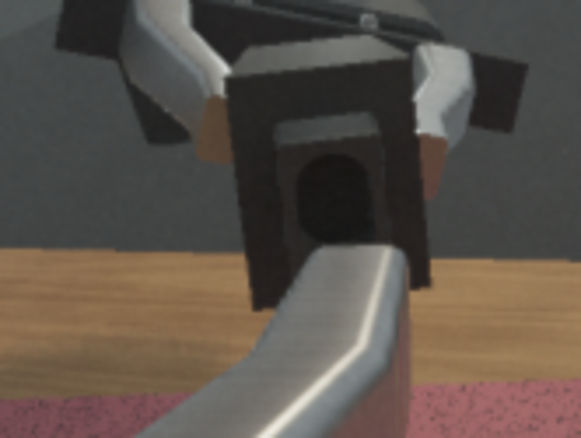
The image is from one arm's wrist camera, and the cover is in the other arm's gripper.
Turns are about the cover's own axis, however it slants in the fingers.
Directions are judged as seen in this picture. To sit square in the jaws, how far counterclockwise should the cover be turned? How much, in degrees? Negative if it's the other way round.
-18
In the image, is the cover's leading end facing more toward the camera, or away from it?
Toward
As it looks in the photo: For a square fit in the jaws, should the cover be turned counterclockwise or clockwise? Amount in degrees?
Clockwise, 18°
